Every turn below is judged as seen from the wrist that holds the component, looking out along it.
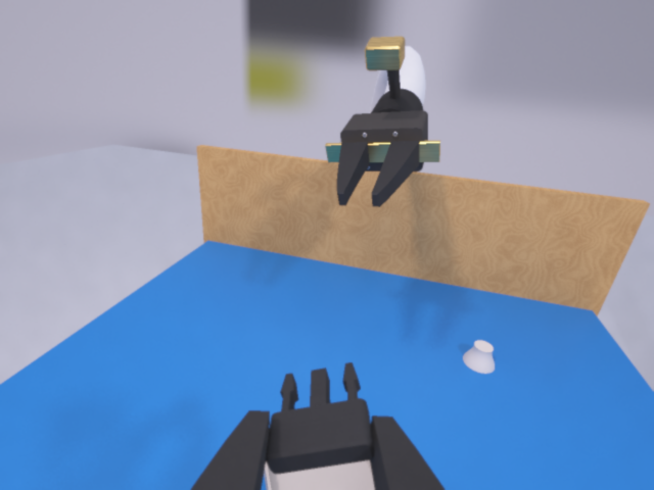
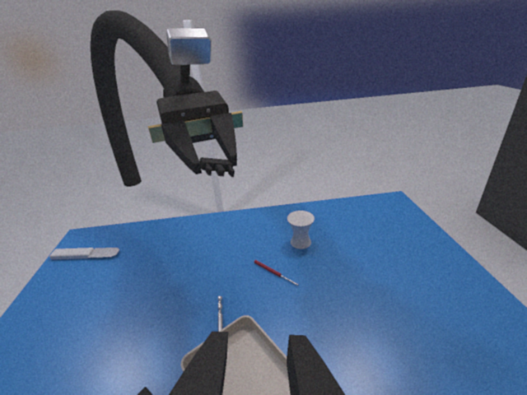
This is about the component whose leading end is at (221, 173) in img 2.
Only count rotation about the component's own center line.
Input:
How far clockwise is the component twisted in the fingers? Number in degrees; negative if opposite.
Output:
-17.4
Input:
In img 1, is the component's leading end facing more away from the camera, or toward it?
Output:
Away
